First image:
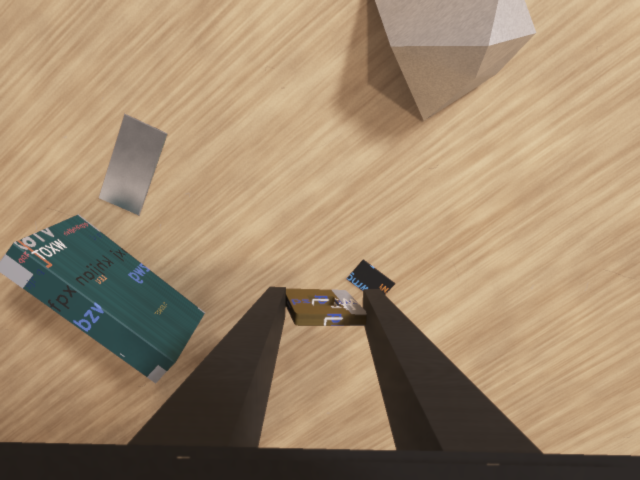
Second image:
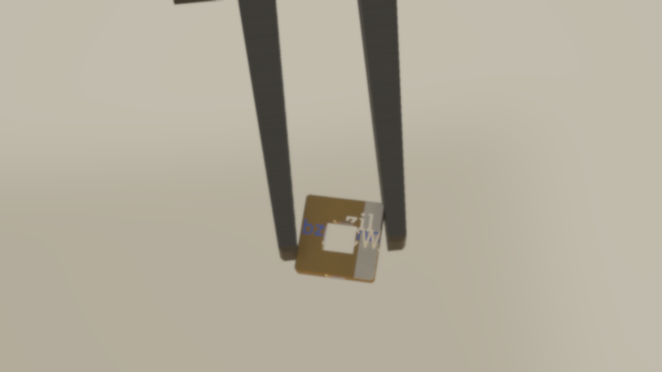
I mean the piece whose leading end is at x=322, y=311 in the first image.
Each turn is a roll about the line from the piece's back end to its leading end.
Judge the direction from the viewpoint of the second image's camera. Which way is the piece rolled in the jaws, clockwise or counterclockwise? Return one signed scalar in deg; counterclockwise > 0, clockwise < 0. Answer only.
-14

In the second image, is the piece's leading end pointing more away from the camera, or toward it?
Toward

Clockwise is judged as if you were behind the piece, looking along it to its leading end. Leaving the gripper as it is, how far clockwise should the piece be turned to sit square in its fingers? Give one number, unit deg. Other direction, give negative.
14

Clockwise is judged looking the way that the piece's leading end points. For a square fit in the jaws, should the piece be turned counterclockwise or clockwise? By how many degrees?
Clockwise, 14°
